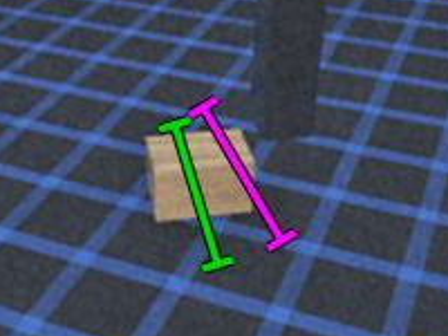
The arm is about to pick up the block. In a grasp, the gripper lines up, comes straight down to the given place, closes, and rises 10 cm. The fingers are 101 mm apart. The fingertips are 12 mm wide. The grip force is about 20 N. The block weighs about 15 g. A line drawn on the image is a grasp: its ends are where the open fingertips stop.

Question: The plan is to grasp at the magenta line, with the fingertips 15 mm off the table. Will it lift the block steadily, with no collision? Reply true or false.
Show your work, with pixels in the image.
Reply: Open fingertips: (203, 107) and (281, 240)
Way in: clear.
The fingers overlap it by 9 mm from their tips.
Width at the pads: 26 mm
Once gripped, the pads press on it head-on.
Weight: about 15 g
Center of mass: (198, 174), 17 mm horizontally from the middle of where it's gripped
The pads can hold that.
Answer: true
